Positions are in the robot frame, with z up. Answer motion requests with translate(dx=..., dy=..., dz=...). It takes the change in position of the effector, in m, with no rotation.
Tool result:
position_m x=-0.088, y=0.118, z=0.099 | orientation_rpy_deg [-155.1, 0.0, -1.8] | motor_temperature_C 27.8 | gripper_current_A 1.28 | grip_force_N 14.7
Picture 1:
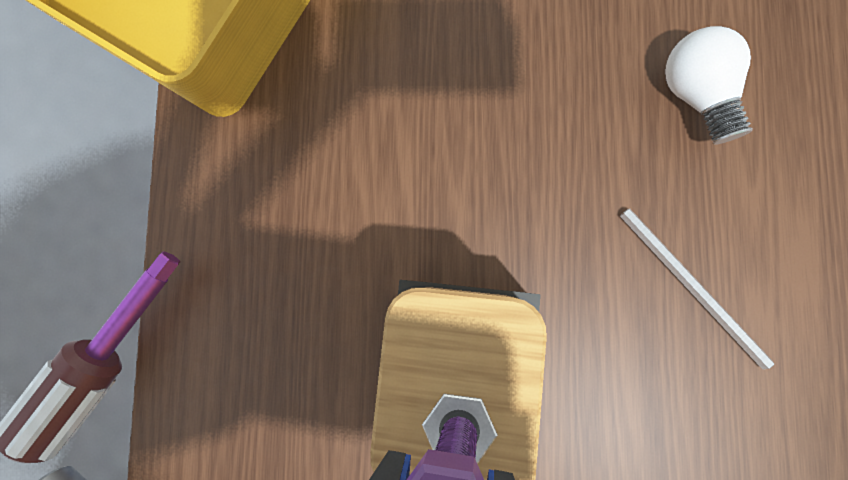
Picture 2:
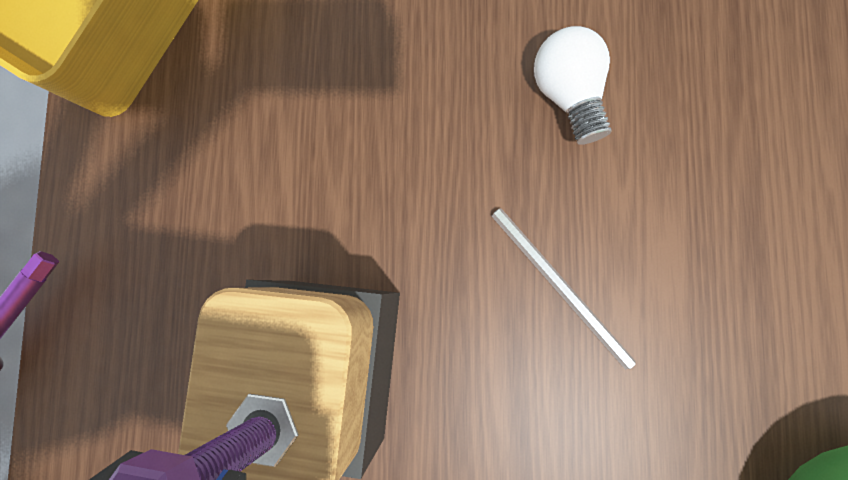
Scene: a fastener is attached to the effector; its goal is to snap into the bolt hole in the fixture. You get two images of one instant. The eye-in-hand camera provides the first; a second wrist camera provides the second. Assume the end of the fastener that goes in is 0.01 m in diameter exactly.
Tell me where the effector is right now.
x=-0.088, y=0.118, z=0.099
